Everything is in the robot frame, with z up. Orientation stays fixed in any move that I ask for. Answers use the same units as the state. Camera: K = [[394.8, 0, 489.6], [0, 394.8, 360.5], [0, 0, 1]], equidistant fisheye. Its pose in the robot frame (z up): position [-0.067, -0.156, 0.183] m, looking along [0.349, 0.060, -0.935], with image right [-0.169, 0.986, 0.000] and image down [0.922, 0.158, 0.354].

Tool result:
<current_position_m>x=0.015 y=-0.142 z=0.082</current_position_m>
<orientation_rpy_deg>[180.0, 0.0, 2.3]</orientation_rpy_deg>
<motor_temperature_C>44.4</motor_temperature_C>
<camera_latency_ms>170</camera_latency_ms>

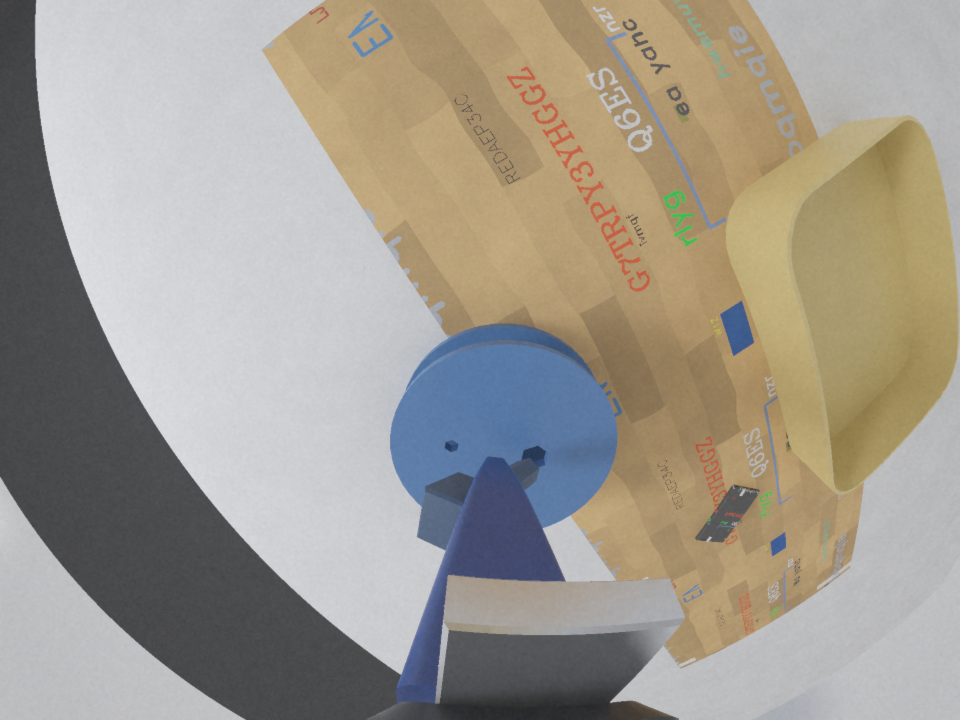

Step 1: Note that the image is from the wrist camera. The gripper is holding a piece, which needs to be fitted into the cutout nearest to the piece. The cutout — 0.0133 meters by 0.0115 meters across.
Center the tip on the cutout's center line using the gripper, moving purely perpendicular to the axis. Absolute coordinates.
x=0.014 y=-0.138 z=0.082
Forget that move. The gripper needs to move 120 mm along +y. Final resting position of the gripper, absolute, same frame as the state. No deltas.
x=0.015 y=-0.022 z=0.082
